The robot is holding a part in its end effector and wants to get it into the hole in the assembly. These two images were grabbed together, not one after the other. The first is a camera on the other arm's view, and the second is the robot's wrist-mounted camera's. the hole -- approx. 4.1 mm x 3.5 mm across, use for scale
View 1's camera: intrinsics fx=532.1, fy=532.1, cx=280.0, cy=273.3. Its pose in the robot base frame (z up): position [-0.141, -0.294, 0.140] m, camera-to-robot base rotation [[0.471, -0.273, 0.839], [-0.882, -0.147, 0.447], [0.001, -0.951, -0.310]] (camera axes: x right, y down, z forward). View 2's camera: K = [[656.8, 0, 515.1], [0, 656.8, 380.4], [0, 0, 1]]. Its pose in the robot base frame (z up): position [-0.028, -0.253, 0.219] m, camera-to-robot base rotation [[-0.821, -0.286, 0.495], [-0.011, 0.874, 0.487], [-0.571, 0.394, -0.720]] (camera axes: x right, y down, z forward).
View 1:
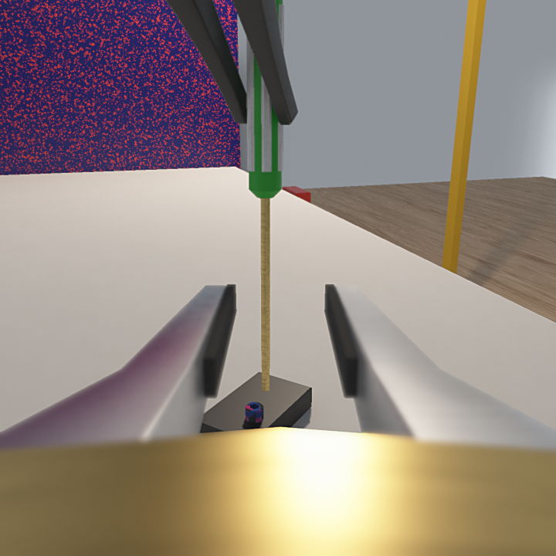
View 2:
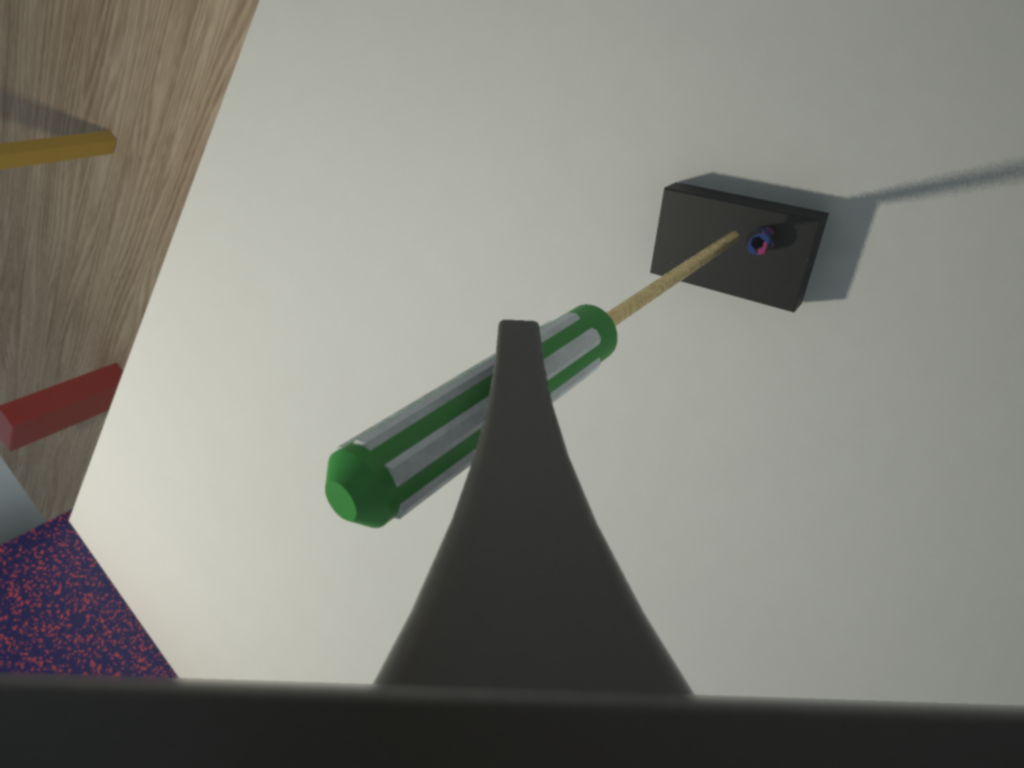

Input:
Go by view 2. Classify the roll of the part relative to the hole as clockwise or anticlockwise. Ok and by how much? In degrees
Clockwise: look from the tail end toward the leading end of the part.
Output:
0°

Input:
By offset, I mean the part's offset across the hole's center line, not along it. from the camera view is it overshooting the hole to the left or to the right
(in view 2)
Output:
to the left

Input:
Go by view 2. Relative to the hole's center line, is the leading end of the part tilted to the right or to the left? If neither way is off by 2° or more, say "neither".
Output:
neither

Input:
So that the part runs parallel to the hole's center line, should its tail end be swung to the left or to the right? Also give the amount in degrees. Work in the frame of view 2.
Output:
right, 1°

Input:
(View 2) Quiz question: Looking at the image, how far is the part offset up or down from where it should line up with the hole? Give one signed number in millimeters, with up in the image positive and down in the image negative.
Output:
+2 mm

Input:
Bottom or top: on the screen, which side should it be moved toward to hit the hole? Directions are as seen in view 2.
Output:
bottom

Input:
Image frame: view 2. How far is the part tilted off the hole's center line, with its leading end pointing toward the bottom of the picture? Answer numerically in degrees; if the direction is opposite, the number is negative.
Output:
0
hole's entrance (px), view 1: [254, 406]
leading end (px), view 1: [265, 389]
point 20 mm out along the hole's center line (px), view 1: [253, 362]
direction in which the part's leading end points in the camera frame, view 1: [-0.01, 0.96, 0.29]
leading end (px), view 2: [733, 236]
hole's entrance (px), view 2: [757, 242]
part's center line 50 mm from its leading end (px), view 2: [660, 286]
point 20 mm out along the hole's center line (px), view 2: [735, 260]
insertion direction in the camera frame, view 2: [0.57, -0.39, 0.72]
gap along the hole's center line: 5 mm
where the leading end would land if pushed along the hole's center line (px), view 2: [739, 232]
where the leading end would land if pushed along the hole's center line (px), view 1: [265, 401]
